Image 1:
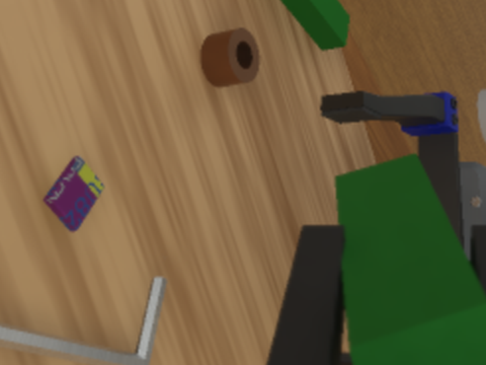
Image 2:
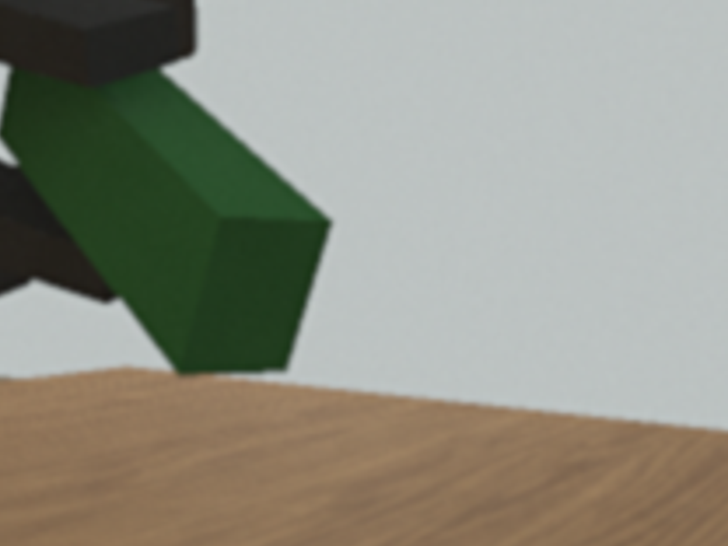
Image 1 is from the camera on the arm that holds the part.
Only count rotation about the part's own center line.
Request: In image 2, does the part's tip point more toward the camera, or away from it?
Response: toward

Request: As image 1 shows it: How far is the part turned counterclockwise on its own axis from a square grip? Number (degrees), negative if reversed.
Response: 14

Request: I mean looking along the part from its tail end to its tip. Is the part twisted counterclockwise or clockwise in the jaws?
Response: counterclockwise
